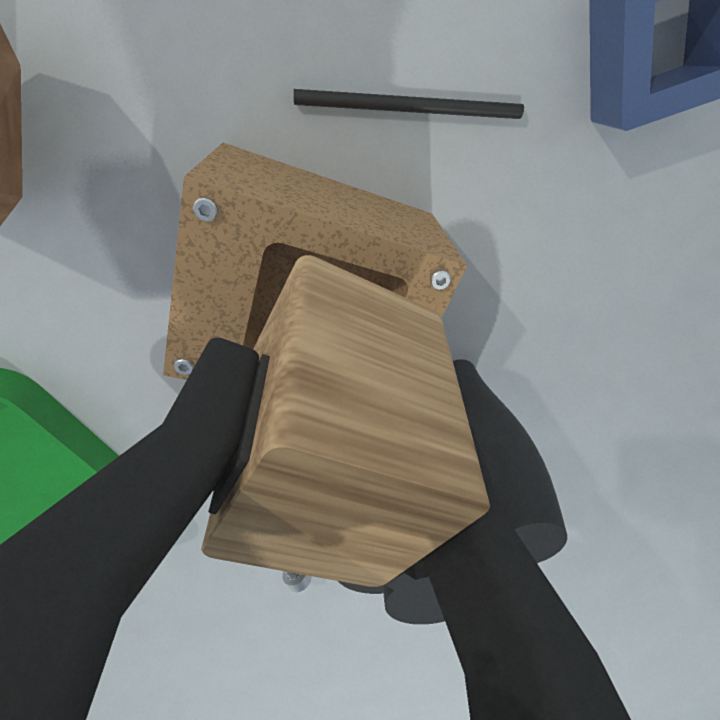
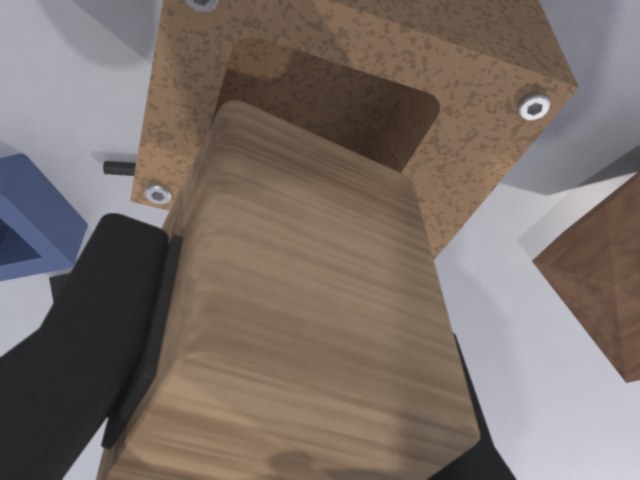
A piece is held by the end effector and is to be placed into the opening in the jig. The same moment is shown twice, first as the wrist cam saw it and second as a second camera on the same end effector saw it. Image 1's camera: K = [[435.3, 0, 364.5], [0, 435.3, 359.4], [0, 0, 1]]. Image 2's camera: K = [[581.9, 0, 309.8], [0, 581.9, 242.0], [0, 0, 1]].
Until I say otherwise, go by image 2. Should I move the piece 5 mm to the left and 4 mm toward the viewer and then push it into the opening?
Not yet. That move goes the wrong way. Swing the piece's back end 2° to the left and 8° away from the viewer, pivoting on its leading end. Turn it 9° anticlockwise, as seen from its back end. Shift the piece 5 mm to the right and 4 mm toward the viewer. Then guide it straight in.

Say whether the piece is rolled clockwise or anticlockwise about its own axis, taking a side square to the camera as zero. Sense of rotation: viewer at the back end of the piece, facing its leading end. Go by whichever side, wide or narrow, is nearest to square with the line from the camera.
clockwise
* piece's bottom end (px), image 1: (341,341)
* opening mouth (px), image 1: (321,324)
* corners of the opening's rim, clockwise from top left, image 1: (266,238), (412,281), (365,391), (238,363)
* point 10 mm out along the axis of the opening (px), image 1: (321,344)
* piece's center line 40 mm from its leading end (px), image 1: (338,488)
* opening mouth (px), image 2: (310,148)
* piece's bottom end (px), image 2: (280,216)
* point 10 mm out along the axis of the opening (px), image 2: (308,184)
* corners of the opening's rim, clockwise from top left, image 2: (237,30), (448,99), (362,232), (192,189)
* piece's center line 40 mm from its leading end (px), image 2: (277,412)
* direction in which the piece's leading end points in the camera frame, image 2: [-0.03, -0.68, 0.74]
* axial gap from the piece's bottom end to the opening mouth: 15 mm
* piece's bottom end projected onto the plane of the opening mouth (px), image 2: (284,161)
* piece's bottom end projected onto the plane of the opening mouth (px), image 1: (339,312)
